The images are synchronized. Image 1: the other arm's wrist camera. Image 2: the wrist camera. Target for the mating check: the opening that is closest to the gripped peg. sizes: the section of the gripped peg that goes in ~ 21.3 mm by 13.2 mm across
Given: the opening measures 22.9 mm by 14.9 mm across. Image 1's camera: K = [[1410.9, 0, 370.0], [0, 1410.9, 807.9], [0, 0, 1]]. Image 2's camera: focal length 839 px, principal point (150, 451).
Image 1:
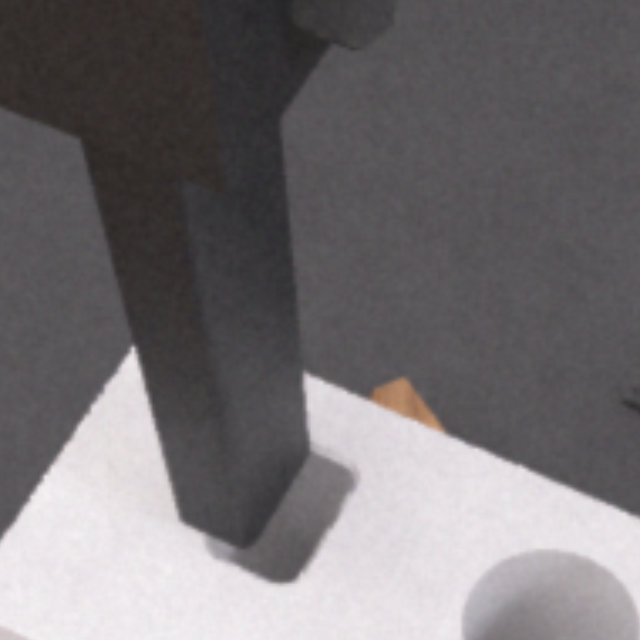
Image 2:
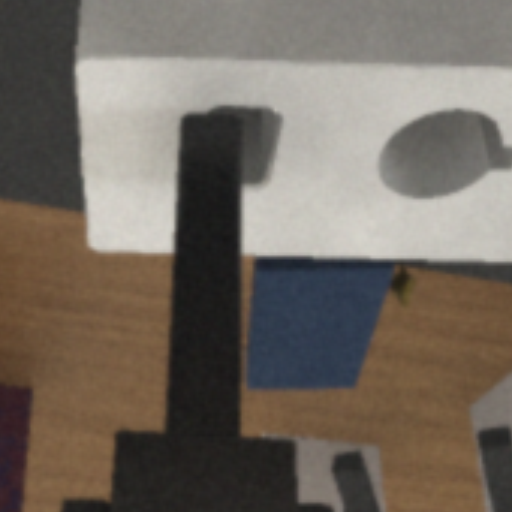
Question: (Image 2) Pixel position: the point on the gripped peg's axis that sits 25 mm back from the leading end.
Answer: (205, 239)

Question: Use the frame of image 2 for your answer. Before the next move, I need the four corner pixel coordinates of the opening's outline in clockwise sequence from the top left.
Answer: (208, 108), (279, 110), (264, 189), (200, 187)

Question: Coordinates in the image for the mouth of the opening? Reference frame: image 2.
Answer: (238, 151)

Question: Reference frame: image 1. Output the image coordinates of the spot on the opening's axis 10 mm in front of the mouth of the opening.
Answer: (279, 469)

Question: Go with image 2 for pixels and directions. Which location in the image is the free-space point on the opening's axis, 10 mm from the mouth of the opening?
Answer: (239, 185)

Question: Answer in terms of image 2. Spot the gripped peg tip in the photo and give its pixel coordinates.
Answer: (208, 149)

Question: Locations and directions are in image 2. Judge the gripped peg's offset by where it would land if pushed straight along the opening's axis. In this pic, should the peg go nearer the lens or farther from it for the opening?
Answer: Farther

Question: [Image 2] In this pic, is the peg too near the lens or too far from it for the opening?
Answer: Too near

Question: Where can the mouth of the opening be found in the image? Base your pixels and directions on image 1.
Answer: (282, 507)

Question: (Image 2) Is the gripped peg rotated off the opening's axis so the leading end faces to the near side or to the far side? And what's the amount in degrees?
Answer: 0 deg

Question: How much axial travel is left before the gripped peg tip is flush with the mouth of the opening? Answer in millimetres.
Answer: 0 mm

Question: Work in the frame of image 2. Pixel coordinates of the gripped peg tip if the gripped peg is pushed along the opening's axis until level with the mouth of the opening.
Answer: (208, 147)

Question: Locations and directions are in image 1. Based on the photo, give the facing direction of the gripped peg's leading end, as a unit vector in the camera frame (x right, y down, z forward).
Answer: [0.02, 0.35, 0.94]

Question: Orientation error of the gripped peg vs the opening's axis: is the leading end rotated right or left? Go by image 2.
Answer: Right

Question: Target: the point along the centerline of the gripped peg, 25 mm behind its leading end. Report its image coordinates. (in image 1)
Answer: (227, 380)

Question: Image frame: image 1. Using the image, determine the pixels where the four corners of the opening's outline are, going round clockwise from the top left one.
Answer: (274, 430), (360, 468), (290, 587), (202, 546)

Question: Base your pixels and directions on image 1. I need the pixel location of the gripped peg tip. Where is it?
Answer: (245, 484)

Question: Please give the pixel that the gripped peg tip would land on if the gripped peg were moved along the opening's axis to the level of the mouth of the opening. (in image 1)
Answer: (245, 486)

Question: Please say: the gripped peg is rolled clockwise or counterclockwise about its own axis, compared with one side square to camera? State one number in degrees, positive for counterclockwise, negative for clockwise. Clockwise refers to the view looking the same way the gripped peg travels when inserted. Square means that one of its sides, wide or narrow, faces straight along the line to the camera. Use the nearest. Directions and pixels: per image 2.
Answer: -3

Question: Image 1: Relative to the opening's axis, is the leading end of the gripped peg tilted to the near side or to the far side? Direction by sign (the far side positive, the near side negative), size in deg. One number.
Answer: -1
